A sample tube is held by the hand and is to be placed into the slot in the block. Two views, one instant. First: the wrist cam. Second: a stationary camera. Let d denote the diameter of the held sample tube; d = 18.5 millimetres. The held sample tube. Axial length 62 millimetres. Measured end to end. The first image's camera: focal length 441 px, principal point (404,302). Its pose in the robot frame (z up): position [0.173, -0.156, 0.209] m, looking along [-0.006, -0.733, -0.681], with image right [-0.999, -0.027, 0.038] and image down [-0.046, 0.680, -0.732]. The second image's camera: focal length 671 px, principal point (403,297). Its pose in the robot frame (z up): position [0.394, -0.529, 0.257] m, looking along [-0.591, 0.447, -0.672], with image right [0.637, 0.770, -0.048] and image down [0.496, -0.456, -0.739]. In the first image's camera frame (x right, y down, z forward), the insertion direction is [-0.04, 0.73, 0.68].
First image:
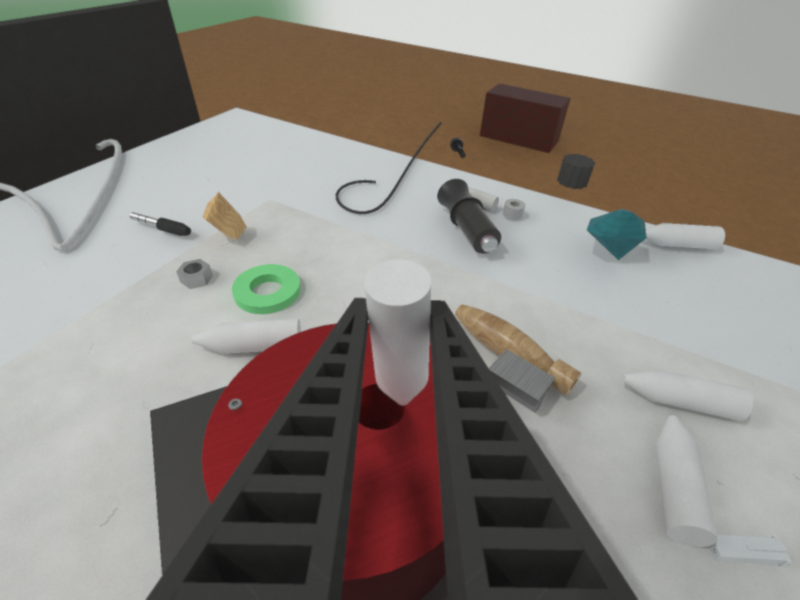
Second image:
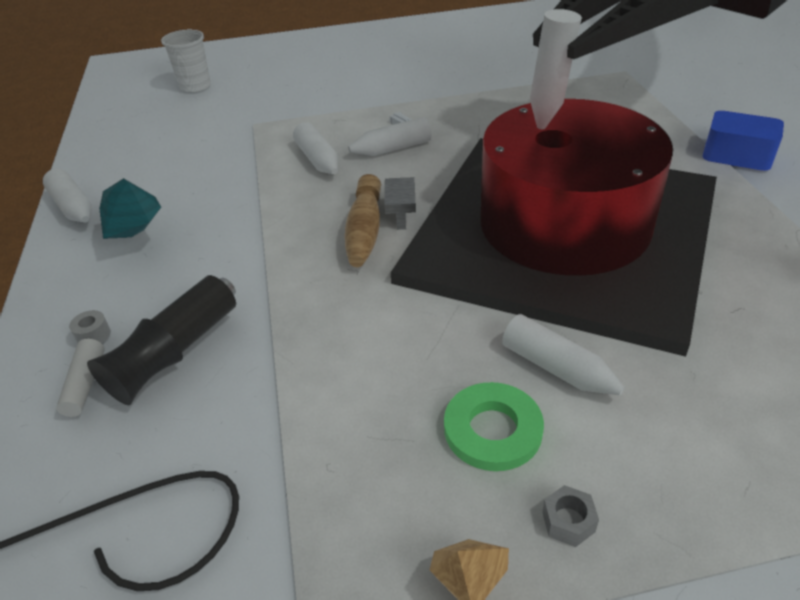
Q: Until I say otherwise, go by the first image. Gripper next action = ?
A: Tilt the sample tube's top 3° to the right and 4° away from the viewer, pivoting on its tip. Shift the sample tube 9.2 mm to the left. Then slide it straight in.
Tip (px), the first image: (403,399)
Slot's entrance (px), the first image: (378,405)
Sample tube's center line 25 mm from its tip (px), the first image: (401,360)
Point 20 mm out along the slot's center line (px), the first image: (378,373)
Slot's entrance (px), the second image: (553,138)
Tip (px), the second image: (541,127)
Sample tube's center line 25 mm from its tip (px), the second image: (549,85)
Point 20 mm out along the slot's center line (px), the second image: (557,105)
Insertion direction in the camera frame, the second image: [0.05, 0.74, 0.67]
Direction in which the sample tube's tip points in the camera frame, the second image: [-0.04, 0.74, 0.67]
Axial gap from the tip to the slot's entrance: 3.9 mm
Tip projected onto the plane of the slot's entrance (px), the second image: (540,133)
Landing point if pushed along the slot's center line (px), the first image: (402,405)

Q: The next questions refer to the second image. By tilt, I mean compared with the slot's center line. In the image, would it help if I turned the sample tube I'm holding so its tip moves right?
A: Yes

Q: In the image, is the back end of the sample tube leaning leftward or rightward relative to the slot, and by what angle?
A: Rightward, 5°
